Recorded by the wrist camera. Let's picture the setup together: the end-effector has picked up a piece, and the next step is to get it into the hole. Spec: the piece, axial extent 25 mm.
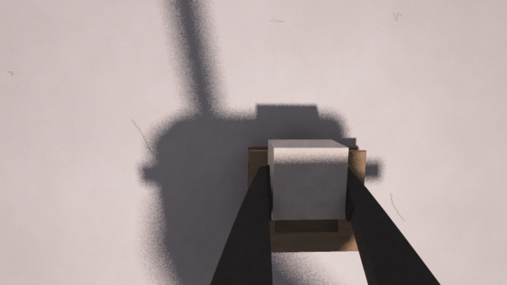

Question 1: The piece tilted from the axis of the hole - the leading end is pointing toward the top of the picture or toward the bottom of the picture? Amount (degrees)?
0 degrees

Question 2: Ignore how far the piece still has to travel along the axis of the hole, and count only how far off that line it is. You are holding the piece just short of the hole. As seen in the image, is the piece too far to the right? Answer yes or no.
No

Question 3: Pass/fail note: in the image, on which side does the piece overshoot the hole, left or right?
Left

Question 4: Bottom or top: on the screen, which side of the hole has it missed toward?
top

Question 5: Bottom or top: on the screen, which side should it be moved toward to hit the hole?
bottom

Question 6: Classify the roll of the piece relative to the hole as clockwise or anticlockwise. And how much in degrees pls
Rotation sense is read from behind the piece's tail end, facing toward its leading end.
0 degrees
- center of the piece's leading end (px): (299, 170)
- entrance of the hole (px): (308, 202)
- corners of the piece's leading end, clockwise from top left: (268, 139), (331, 139), (328, 200), (267, 201)
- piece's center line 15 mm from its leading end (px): (305, 178)
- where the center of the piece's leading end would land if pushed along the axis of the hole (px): (298, 169)
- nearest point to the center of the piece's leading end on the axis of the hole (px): (309, 204)
